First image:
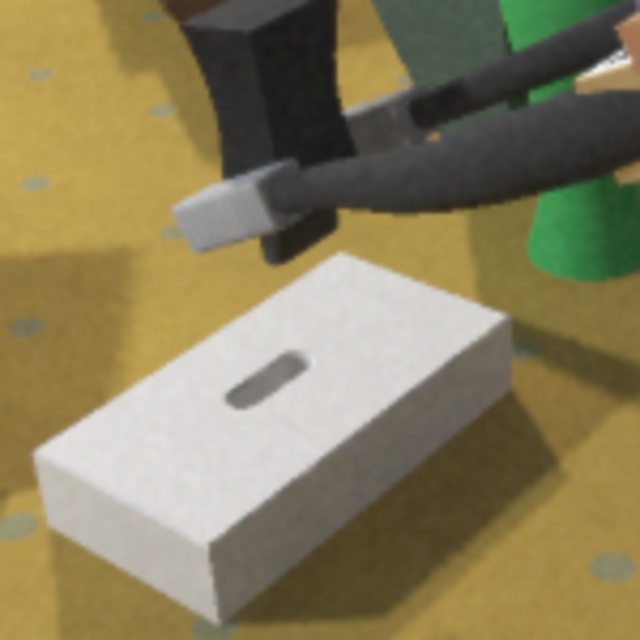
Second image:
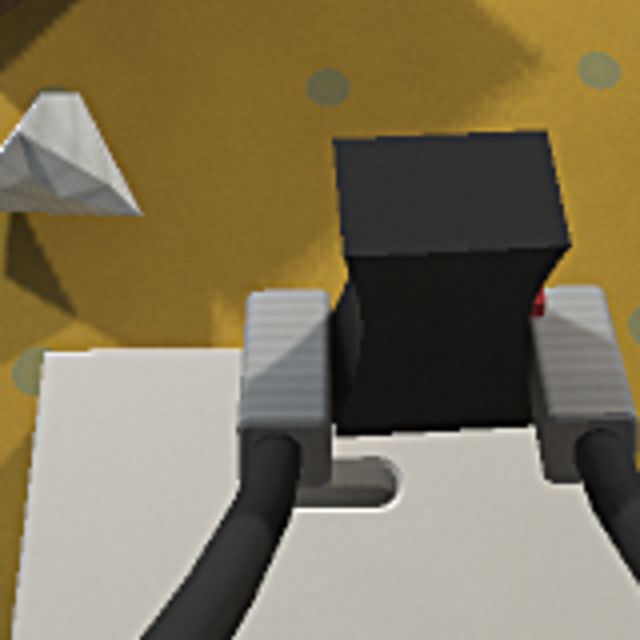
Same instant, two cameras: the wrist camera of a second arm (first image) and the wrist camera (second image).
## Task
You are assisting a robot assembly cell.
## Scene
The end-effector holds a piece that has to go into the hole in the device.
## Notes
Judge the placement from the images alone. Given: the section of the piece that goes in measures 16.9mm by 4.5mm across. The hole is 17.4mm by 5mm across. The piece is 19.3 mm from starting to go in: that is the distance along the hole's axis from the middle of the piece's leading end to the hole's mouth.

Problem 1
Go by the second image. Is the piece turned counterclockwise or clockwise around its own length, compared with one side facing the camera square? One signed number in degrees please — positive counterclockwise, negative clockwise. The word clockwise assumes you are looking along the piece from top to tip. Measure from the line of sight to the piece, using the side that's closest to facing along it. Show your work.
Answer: Across its tip, its midline runs from (353, 413) to (494, 405)
Square to the camera, that would run from (354, 399) to (495, 419)
So it's rolled about 12° counterclockwise
So: 12
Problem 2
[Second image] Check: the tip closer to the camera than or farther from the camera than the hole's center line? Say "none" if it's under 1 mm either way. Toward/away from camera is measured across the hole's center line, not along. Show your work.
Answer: The second image: tip at (424, 409), hole at (325, 484)
The first image: tip at (302, 244), hole at (270, 378)
Let g be the gap along the axis, d the offset away from the second image's camera, and s the offset to the right in the second image
s ≈ 11.0 mm
In the second image it looks 7.5 mm out along the axis: 0.35 g + 0.93 d - 0.07 s = 7.5
In the first image it looks 20.5 mm out along the axis: 0.82 g + 0.44 d + 0.36 s = 20.5
Solving: g = 19.3 mm, d = 1.6 mm
So: farther
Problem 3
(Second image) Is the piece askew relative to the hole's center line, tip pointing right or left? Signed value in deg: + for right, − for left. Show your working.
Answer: Tip at (424, 409)
30 mm back along its center line: (442, 249)
If it were straight, that would be at (436, 282)
The difference has a component of 5.5 px right
At about 10.13 px/mm, that's 5.5 / 10.13 = 0.5 mm
Its top leans asin(0.5 / 30) = 1° that way, so its tip points left
So: -1
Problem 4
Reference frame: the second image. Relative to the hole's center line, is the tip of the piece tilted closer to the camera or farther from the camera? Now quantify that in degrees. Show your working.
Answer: Tip at (424, 409)
30 mm back along its center line: (442, 249)
If it were straight, that would be at (436, 282)
The difference has a component of 35.3 px farther from the camera
At about 9.31 px/mm, that's 35.3 / 9.31 = 3.8 mm
Its top leans asin(3.8 / 30) = 7° that way, so its tip points closer to the camera
So: 7 degrees closer
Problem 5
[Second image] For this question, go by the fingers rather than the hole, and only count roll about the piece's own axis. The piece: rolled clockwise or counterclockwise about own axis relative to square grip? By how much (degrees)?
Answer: 4 degrees counterclockwise
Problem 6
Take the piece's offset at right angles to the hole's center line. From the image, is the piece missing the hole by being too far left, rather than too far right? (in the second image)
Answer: No
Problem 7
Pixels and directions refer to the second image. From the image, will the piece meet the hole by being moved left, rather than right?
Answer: Yes
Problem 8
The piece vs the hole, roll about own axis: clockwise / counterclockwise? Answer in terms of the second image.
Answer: counterclockwise
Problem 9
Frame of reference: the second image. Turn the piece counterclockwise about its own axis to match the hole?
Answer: no
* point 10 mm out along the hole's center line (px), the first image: (264, 326)
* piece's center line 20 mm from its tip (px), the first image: (282, 127)
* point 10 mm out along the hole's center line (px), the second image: (324, 451)
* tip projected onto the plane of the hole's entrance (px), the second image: (418, 476)
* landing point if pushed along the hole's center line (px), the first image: (312, 345)
